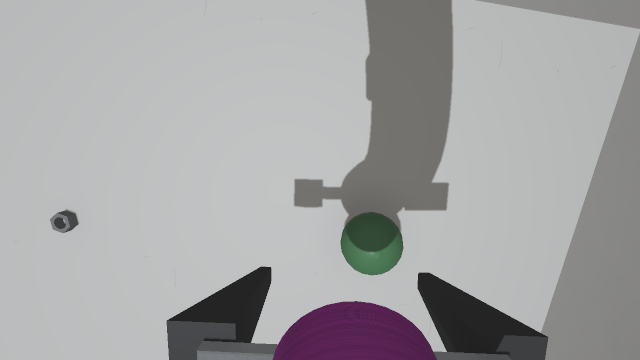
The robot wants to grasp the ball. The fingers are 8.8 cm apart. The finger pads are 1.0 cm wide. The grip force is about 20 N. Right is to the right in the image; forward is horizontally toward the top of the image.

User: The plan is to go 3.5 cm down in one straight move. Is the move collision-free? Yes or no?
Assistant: Yes
